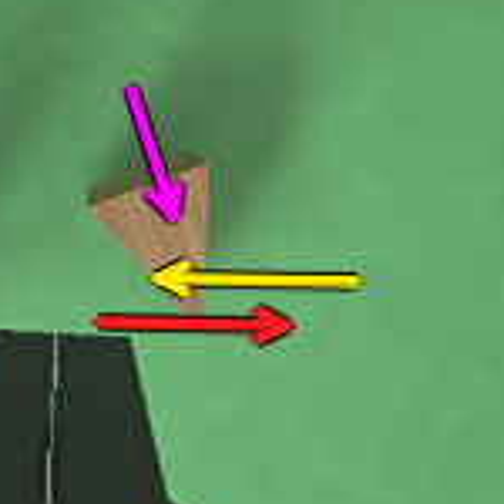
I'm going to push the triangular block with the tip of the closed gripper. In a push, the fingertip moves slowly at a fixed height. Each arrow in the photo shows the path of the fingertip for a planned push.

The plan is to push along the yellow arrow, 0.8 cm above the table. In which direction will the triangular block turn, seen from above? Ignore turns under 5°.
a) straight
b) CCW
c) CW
c
